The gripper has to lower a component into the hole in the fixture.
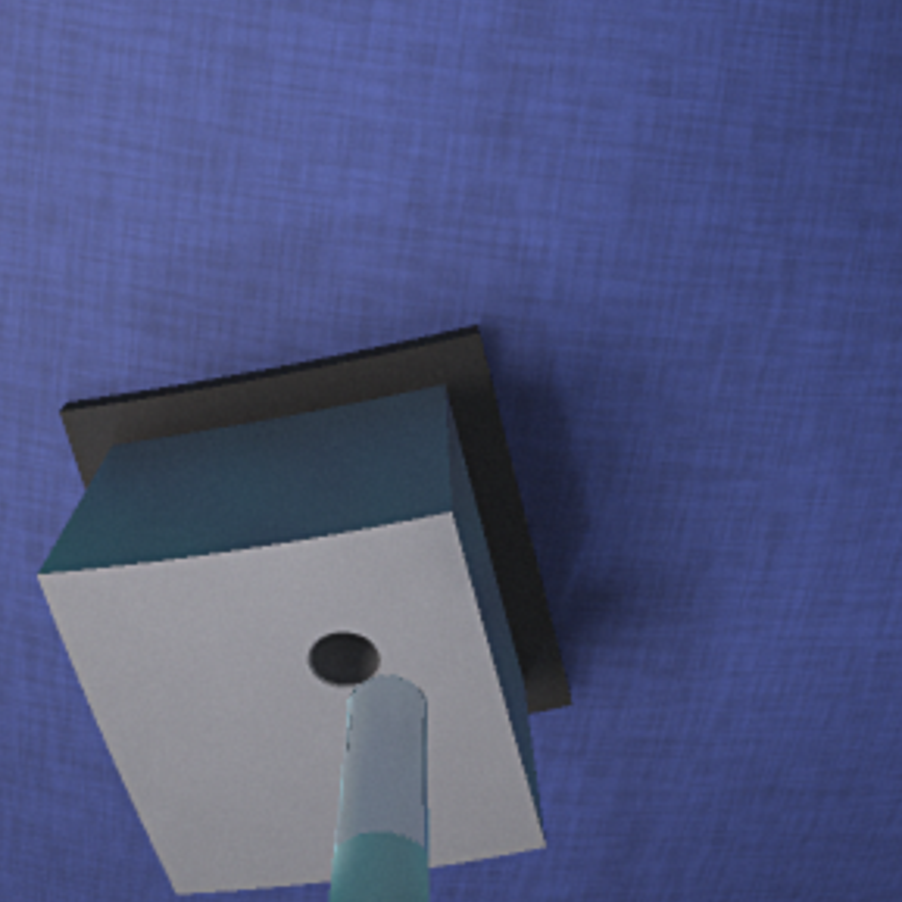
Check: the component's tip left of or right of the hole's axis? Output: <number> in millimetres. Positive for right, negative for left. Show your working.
Tip at (387, 702), hole at (345, 660)
Gap along the axis ≈ 34.1 mm
Pushed straight in, it lands at (392, 582)
Its miss has a component of 42.0 px right
Scale that way ≈ 6.09 px/mm
Offset = 42.0 / 6.09 = 6.9 mm
Answer: 6.9
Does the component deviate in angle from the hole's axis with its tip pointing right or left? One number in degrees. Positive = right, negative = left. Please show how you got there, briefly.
Tip at (387, 702)
30 mm back along its center line: (381, 841)
If it were straight, that would be at (381, 841)
The difference has a component of 0.0 px right
At about 8.59 px/mm, that's 0.0 / 8.59 = 0.0 mm
Its tail end leans asin(0.0 / 30) = 0° that way
Answer: 0
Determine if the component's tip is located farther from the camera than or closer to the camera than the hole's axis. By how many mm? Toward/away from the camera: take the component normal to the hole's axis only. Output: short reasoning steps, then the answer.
Tip at (387, 702), hole at (345, 660)
Gap along the axis ≈ 34.1 mm
Pushed straight in, it lands at (392, 582)
Its miss has a component of 81.5 px closer to the camera
Scale that way ≈ 4.77 px/mm
Offset = 81.5 / 4.77 = 17.1 mm
Answer: Closer, 17.1 mm
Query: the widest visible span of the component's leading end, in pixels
71 px
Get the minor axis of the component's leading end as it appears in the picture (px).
52 px
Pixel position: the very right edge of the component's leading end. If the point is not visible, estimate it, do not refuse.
(423, 703)
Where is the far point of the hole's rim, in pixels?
(343, 686)
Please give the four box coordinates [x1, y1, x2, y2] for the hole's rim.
[310, 633, 379, 686]
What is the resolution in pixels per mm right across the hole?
6.0
